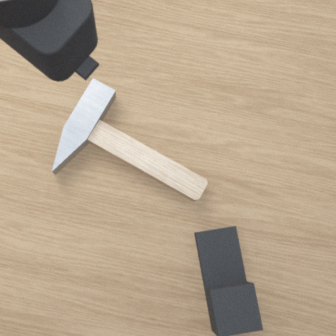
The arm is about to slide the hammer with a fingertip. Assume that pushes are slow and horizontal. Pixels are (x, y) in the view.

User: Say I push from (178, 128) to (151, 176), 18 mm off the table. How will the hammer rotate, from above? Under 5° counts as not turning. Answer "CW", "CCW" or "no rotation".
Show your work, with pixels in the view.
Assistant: In the view, it goes mostly down.
The center of mass is at (89, 124).
The push's line passes right of the center of mass.
Pushing down, right of the center of mass, turns it clockwise.
Answer: CW
